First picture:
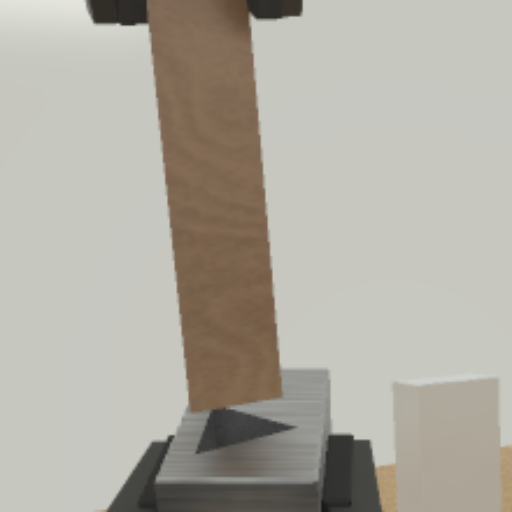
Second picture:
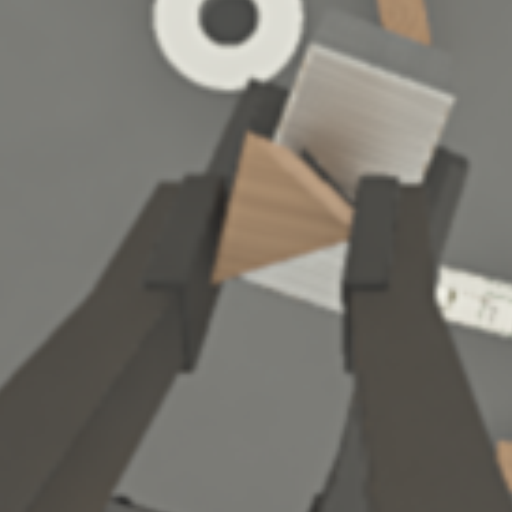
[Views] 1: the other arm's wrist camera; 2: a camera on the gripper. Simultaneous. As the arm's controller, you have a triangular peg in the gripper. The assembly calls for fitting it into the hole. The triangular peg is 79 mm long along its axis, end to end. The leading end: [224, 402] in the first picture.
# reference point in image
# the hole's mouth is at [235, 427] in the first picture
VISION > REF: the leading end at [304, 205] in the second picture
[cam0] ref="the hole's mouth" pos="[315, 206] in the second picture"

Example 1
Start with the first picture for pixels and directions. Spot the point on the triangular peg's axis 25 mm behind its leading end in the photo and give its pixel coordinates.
[210, 262]
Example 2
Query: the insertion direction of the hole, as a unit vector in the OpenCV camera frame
[-0.01, 0.89, 0.46]
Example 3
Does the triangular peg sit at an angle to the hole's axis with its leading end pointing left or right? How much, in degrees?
0°
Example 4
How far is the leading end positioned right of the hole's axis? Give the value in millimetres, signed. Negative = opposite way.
-1.7
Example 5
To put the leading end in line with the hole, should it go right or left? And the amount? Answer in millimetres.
Right, 1.7 mm
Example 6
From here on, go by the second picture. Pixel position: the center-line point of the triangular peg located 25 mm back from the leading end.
[297, 208]
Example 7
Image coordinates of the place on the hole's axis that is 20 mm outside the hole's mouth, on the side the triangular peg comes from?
[304, 244]
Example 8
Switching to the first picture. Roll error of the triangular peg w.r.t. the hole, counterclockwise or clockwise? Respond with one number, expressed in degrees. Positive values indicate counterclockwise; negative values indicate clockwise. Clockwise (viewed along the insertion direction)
8
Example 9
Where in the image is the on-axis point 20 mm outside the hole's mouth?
[226, 324]
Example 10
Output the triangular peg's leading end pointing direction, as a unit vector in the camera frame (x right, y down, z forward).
[0.06, 0.98, 0.19]
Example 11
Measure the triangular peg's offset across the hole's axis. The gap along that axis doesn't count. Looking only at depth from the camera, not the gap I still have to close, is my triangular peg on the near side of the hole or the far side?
It's on the far side.
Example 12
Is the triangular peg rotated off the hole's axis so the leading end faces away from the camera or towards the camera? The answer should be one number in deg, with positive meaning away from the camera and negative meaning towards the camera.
-17
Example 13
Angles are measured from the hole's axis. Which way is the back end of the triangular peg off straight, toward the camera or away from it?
Away from the camera, by 17°.
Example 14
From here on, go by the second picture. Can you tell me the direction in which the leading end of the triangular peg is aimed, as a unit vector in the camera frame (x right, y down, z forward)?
[-0.08, 0.04, 1.00]
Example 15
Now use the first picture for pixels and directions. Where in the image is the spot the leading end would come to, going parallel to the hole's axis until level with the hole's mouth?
[226, 425]
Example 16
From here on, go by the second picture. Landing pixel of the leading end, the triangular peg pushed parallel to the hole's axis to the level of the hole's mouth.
[307, 197]
